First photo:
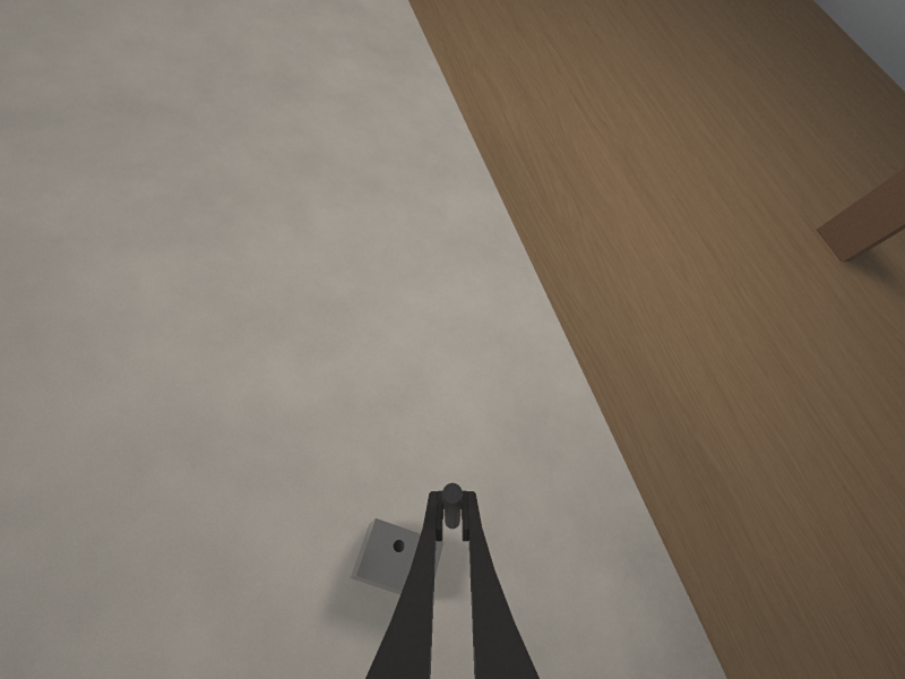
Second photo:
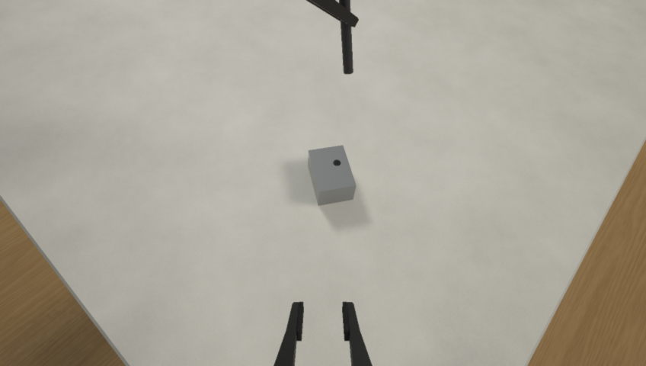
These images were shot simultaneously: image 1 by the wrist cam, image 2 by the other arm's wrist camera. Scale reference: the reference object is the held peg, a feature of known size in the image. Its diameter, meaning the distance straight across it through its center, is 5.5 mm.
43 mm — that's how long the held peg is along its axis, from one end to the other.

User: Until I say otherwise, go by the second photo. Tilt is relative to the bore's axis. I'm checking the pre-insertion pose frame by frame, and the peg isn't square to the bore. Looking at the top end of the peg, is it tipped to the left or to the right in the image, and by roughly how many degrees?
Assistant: To the left, about 10°

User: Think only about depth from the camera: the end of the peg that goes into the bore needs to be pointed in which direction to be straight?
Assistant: Away from the camera

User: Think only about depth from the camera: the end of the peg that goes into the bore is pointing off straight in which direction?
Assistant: Toward the camera
